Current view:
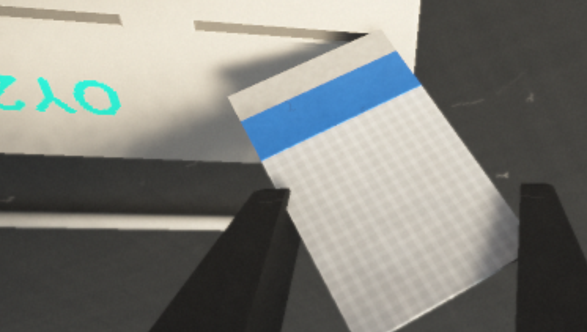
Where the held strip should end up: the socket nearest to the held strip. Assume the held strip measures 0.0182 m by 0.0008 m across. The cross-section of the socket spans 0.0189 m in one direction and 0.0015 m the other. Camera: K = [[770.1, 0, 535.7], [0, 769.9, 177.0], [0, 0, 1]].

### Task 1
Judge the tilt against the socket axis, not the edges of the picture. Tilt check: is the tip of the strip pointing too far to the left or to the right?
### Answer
left
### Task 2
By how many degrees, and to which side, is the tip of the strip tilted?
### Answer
26° to the left
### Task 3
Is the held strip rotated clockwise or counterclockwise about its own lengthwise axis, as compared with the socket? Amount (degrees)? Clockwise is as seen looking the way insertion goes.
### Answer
Counterclockwise, 14°
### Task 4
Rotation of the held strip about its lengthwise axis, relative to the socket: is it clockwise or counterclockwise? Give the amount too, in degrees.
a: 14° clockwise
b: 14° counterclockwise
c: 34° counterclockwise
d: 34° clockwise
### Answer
b
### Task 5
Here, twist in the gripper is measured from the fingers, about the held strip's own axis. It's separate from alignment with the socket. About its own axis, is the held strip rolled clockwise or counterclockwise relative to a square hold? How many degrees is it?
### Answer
Clockwise, 1°
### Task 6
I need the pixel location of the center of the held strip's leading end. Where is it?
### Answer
[307, 64]
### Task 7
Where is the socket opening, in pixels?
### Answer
[283, 33]
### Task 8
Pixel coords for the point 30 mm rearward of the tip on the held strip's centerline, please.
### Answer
[433, 266]
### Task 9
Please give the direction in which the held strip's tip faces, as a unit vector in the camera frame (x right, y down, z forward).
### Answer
[-0.53, -0.69, 0.48]
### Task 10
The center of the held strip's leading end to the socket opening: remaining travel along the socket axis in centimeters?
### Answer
0.42 cm
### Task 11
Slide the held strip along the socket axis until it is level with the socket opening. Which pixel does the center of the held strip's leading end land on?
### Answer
[310, 38]
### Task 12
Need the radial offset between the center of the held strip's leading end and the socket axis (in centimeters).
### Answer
0.30 cm
